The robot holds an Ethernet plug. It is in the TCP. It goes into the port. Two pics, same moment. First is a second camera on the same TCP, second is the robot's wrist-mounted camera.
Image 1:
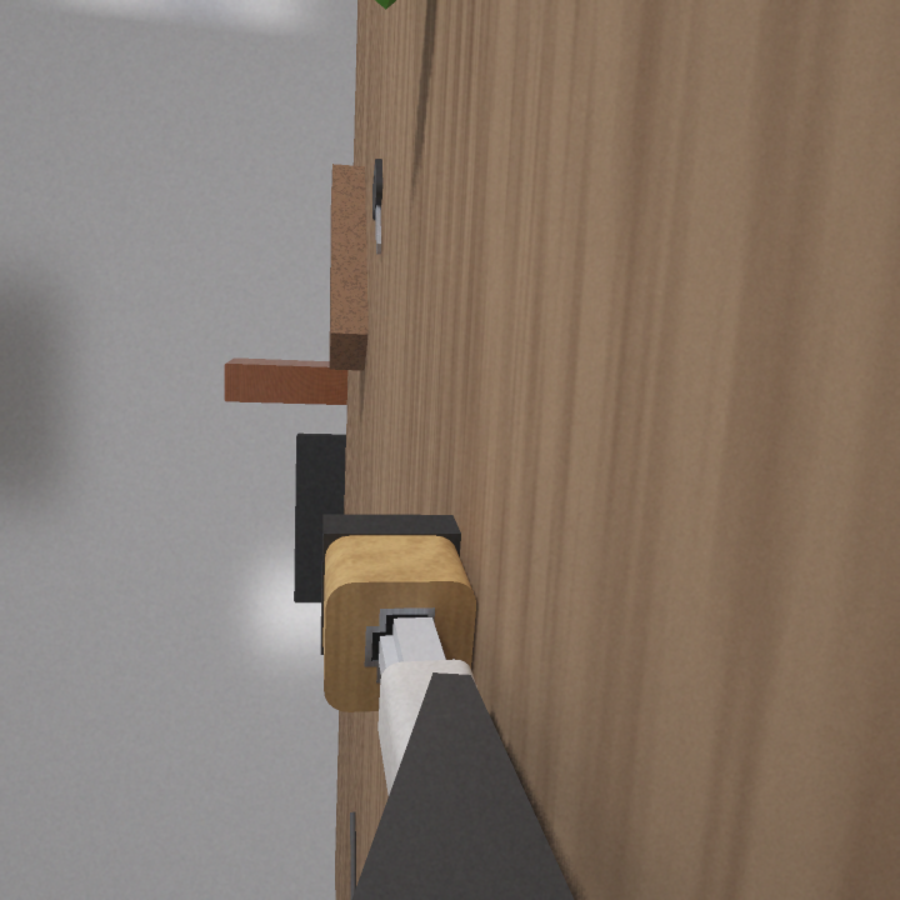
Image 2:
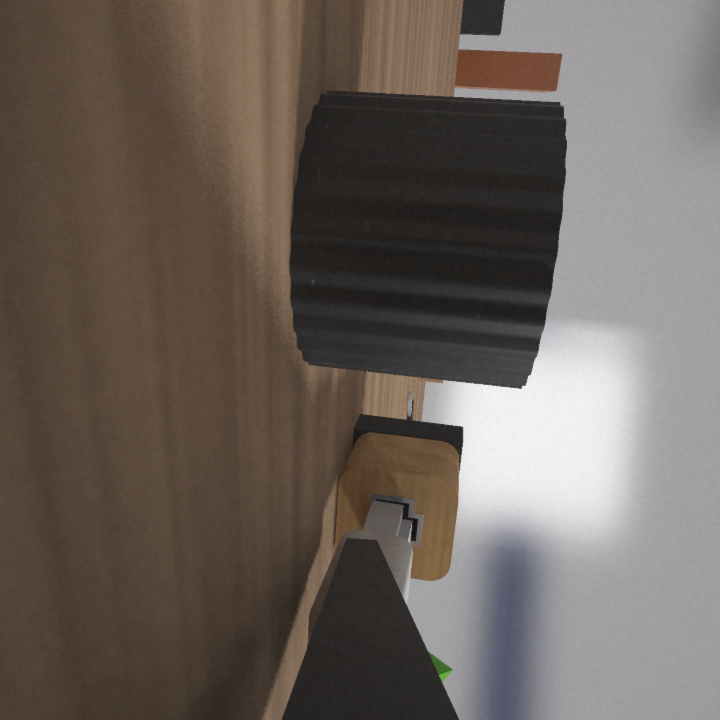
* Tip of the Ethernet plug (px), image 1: (410, 646)
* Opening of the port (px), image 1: (405, 645)
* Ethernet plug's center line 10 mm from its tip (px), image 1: (419, 680)
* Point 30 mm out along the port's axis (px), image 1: (428, 761)
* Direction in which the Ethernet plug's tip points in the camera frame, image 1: [-0.19, -0.31, 0.93]
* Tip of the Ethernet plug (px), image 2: (386, 526)
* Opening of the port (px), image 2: (390, 526)
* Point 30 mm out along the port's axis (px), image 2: (370, 617)
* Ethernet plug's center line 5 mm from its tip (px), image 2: (382, 538)
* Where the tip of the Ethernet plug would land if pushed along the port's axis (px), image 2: (386, 525)
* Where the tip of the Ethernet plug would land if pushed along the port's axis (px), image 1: (410, 645)
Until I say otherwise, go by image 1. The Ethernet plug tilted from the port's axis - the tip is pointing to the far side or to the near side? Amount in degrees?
Near side, 2°
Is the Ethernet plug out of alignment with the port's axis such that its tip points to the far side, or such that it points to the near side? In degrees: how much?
Near side, 2°
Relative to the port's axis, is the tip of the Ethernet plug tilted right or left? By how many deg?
Left, 1°
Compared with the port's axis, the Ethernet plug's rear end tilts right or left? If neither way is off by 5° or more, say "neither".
neither
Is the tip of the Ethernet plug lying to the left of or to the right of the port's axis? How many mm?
Right, 0.9 mm
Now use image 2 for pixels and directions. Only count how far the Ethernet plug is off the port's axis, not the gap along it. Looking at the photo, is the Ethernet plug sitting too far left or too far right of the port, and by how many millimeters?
Too far left, 0.9 mm
